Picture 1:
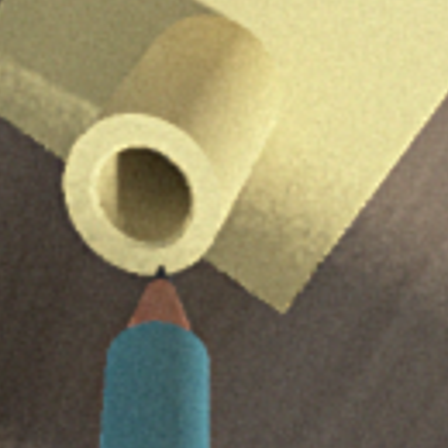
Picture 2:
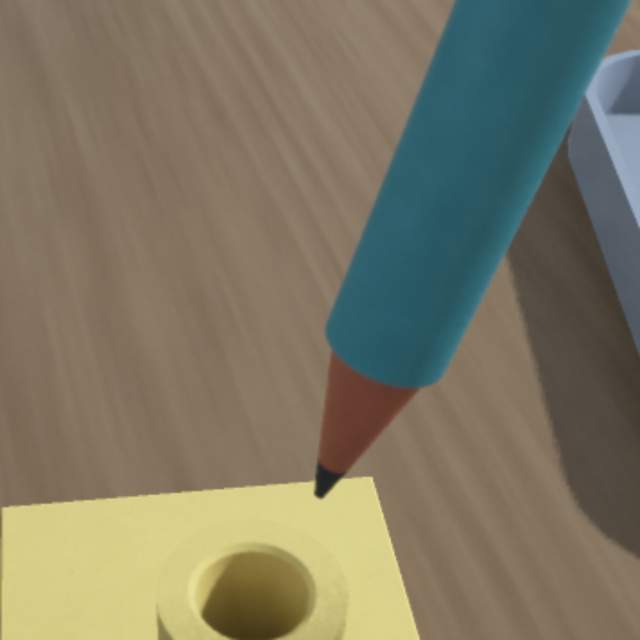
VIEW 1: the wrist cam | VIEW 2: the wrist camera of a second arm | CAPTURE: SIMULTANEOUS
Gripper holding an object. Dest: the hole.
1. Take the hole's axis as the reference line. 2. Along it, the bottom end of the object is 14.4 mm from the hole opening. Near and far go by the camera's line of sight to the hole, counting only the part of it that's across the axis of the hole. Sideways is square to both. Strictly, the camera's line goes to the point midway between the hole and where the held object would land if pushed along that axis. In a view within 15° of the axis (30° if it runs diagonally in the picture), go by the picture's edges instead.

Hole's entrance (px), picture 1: (142, 197)
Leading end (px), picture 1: (161, 269)
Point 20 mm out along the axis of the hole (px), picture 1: (98, 264)
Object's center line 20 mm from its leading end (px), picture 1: (157, 363)
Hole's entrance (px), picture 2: (252, 591)
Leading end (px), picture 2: (319, 494)
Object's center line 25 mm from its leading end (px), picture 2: (404, 306)
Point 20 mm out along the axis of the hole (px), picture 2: (258, 471)
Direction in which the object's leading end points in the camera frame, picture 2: [-0.26, 0.71, 0.66]
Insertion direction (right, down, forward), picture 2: [-0.01, 0.68, 0.73]
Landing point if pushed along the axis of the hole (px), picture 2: (310, 578)
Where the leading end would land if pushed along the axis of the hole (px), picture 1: (189, 221)

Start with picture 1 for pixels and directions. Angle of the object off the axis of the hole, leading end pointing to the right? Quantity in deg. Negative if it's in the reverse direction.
-15

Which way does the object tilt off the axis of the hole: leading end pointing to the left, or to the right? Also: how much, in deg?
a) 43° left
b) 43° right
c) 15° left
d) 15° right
c

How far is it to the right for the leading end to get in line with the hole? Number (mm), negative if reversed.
-7.0

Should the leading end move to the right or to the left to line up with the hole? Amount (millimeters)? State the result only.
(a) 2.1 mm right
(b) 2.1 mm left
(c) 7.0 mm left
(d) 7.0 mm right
c

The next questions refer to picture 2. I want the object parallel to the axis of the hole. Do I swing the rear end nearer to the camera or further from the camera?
Nearer
